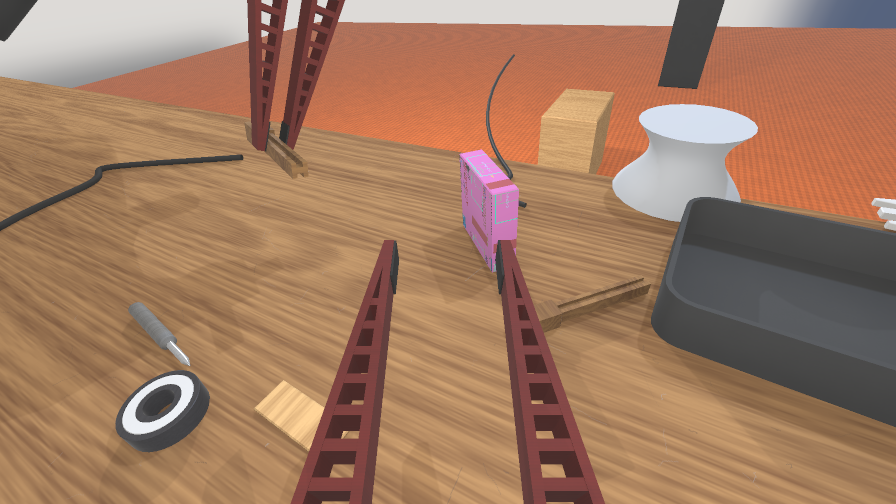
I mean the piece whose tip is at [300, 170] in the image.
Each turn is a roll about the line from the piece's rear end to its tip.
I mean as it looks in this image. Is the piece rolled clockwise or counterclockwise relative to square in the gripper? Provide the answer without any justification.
Counterclockwise
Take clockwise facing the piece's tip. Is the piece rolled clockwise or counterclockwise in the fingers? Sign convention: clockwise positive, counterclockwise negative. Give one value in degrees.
-16
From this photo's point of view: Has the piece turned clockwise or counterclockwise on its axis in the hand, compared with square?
Counterclockwise
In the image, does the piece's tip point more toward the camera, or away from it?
Toward
